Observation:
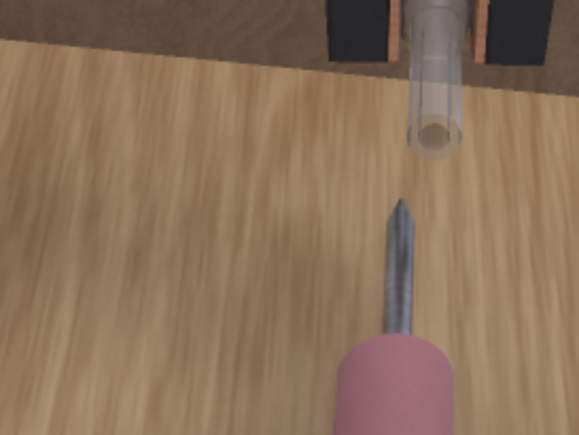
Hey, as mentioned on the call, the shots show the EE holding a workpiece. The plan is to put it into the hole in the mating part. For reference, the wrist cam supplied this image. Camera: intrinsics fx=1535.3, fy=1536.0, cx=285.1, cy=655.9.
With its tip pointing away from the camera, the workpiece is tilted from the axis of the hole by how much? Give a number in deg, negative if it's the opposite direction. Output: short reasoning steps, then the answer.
If it were straight, the workpiece would be seen about 37° from end-on
It's seen about 34° from end-on
Its tail end leans 37 - 34 = 3° towards the camera, so its tip points away from the camera
So: 3
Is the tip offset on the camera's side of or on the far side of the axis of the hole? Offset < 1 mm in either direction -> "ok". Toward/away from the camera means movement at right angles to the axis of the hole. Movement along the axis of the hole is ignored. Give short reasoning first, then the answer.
Tip at (401, 199), hole at (434, 137)
Gap along the axis ≈ 7.0 mm
Pushed straight in, it lands at (403, 162)
Its miss has a component of 25.5 px away from the camera
Scale that way ≈ 7.34 px/mm
Offset = 25.5 / 7.34 = 3.5 mm
So: far side
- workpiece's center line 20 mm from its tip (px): (397, 307)
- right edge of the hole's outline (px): (449, 137)
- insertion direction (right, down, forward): [0.07, -0.80, 0.59]
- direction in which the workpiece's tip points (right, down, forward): [0.07, -0.77, 0.64]
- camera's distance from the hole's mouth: 18.9 cm
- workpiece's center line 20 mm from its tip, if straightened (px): (396, 315)
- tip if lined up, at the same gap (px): (433, 174)
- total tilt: 3 deg
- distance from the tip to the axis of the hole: 4.9 mm
